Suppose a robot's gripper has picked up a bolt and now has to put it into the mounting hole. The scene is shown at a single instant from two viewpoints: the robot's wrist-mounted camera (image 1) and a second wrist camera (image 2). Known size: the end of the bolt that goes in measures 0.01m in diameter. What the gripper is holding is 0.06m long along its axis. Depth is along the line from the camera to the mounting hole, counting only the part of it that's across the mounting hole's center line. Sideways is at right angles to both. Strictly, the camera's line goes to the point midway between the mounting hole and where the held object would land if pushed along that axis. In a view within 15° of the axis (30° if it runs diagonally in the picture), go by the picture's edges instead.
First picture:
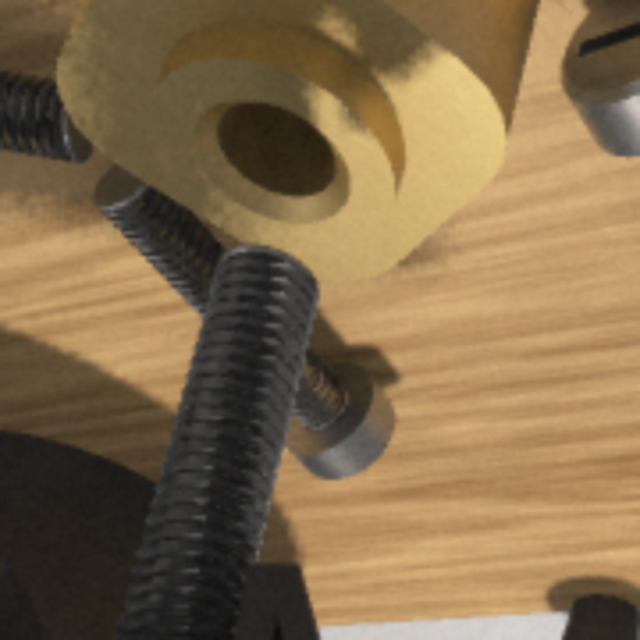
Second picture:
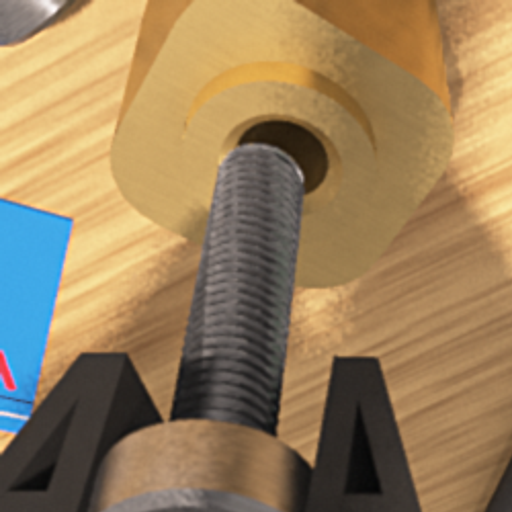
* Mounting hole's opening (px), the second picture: x=282, y=167
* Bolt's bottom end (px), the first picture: x=270, y=277
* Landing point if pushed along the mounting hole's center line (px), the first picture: x=293, y=202

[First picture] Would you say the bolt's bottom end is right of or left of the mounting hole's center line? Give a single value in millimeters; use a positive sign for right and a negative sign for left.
3
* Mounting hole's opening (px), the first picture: x=273, y=165

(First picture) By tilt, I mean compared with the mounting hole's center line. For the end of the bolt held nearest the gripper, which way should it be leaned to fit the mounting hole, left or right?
left

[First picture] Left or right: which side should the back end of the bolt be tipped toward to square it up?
Left
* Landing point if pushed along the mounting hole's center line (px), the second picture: x=265, y=135
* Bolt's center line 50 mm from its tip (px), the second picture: x=215, y=486

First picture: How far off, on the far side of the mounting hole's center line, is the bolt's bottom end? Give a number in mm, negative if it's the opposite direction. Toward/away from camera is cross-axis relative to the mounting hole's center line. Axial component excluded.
4

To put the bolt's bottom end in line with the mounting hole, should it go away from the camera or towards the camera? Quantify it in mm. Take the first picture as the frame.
Towards, 4 mm
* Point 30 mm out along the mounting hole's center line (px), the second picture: x=274, y=315
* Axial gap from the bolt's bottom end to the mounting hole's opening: 10 mm
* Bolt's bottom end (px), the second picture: x=262, y=178
